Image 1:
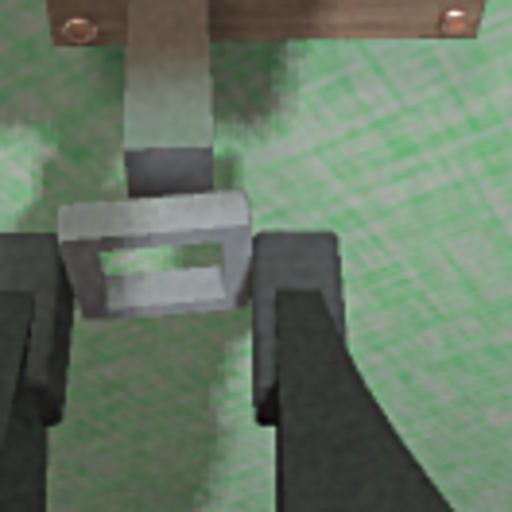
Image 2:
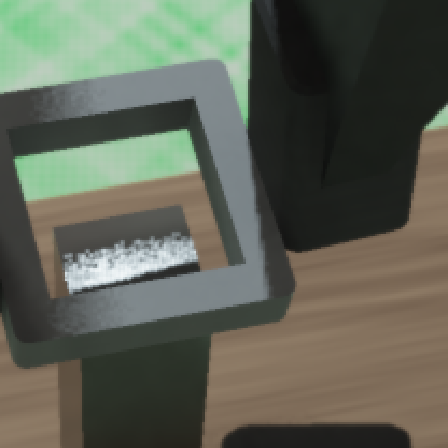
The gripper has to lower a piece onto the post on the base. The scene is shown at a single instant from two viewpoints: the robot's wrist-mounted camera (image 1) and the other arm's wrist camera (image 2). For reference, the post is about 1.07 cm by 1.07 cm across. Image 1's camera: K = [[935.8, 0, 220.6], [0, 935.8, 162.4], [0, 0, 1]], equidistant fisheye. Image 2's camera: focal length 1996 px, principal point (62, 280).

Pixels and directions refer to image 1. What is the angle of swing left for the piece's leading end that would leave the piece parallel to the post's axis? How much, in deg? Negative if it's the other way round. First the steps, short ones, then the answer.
Leading end at (158, 242)
10 mm back along its center line: (164, 320)
If it were straight, that would be at (159, 316)
The difference has a component of 5.3 px right
At about 8.98 px/mm, that's 5.3 / 8.98 = 0.6 mm
Its back end leans asin(0.6 / 10) = 3° that way, so its leading end points left
=> -3

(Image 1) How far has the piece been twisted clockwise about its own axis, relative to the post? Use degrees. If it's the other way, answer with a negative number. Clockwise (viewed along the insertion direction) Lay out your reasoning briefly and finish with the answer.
Across its leading end, its midline runs from (70, 250) to (247, 234)
Matched to the post, that would run from (70, 249) to (247, 235)
So it's rolled about 1° counterclockwise
=> -1

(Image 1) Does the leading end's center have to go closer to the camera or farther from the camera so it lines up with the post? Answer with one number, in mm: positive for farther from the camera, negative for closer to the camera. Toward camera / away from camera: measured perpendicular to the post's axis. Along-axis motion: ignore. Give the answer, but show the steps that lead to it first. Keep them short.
Image 1: leading end at (158, 242), post at (170, 176)
Image 2: leading end at (119, 225), post at (132, 269)
Let g be the gap along the axis, d the offset away from image 1's camera, and s the offset to the right in image 1
s ≈ -1.4 mm
In image 1 it looks 7.7 mm out along the axis: 0.77 g + 0.64 d = 7.7
In image 2 it looks 3.3 mm out along the axis: 0.55 g - 0.82 d + 0.17 s = 3.3
Solving: g = 8.7 mm, d = 1.5 mm
=> -1.5

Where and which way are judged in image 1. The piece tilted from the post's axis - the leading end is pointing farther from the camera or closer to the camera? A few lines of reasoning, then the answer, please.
If it were straight, the piece would be seen about 55° from end-on
It's seen about 61° from end-on
Its back end leans 61 - 55 = 6° farther from the camera, so its leading end points closer to the camera
=> closer

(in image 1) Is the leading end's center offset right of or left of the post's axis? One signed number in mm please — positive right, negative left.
-1.4
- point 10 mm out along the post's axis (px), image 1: (170, 243)
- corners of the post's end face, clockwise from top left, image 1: (122, 149), (213, 146), (214, 202), (129, 204)
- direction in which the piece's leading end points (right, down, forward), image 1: [-0.09, -0.83, 0.55]
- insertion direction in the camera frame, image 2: [0.02, 0.55, 0.84]
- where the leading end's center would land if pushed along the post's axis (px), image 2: (118, 287)
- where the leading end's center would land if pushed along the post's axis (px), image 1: (158, 184)

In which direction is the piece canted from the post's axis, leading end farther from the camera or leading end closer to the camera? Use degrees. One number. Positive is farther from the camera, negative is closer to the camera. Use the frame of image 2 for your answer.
+6

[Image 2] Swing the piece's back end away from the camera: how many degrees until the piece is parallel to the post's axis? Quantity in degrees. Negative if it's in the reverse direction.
+6
